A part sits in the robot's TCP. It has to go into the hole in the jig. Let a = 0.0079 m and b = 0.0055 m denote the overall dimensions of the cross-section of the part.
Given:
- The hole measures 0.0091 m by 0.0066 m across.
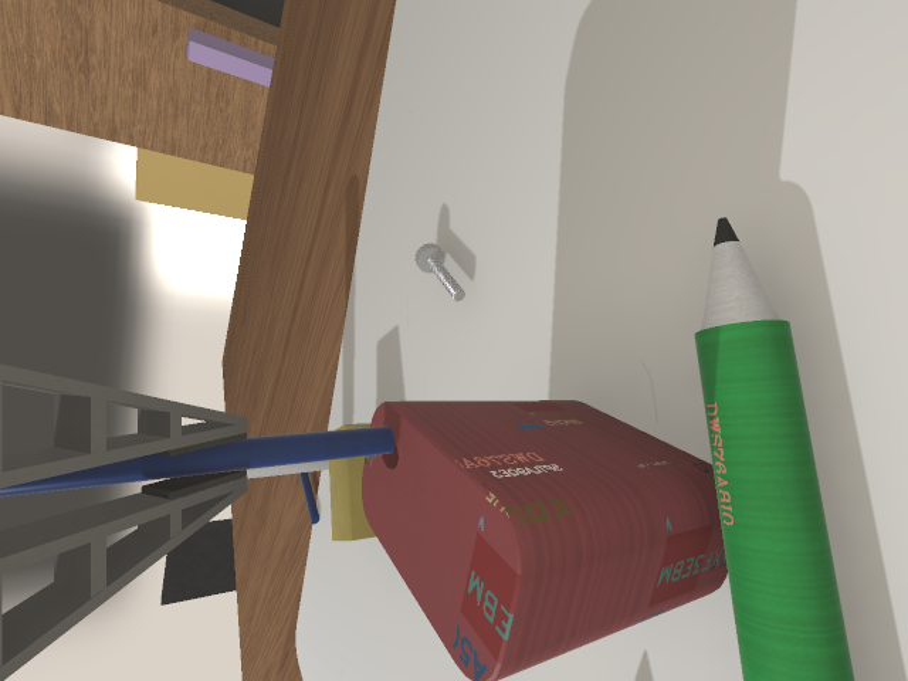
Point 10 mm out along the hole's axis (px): [342, 454]
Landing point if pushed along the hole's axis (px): [391, 439]
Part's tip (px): [388, 439]
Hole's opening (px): [389, 451]
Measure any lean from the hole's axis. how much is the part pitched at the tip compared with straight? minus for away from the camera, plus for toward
+7°
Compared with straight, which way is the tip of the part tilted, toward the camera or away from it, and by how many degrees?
Toward the camera, 7°
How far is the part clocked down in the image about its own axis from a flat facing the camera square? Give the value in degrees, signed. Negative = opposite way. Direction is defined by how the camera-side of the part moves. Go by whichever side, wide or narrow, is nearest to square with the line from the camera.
12
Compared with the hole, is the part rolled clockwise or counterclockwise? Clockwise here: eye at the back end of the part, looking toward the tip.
Counterclockwise
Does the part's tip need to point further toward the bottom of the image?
Yes
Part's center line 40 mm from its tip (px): [160, 461]
